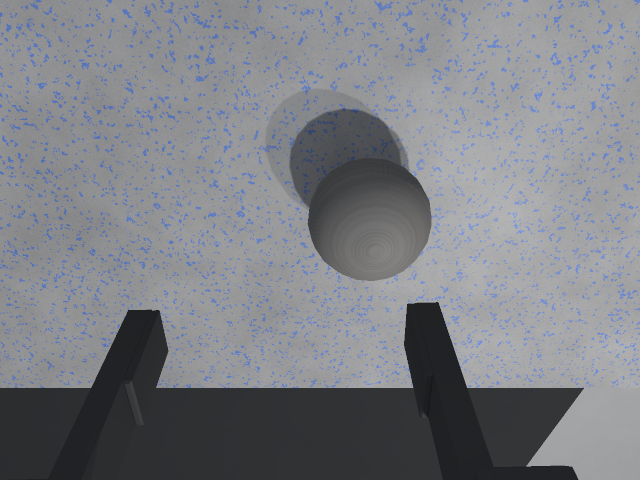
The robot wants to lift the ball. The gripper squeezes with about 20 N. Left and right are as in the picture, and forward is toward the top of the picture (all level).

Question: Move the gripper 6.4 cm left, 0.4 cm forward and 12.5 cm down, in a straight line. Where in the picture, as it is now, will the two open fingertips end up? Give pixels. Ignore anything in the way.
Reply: (89, 148) and (227, 144)

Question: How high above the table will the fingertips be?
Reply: 3.3 cm

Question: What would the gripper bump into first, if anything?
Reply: Nothing

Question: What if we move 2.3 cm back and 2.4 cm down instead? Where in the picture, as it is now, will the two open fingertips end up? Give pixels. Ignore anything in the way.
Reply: (192, 335) and (388, 330)

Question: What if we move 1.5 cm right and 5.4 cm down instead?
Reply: (242, 229) and (423, 225)

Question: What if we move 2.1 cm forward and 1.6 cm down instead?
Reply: (166, 230) and (401, 224)

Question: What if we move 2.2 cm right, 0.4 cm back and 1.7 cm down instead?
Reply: (255, 302) and (469, 297)

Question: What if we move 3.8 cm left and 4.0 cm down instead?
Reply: (78, 251) and (272, 246)

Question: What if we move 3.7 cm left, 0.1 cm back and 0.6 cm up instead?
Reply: (14, 349) and (262, 342)

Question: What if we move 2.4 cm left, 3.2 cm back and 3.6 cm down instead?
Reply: (134, 332) and (315, 328)

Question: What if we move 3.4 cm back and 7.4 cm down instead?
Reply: (218, 276) and (371, 272)
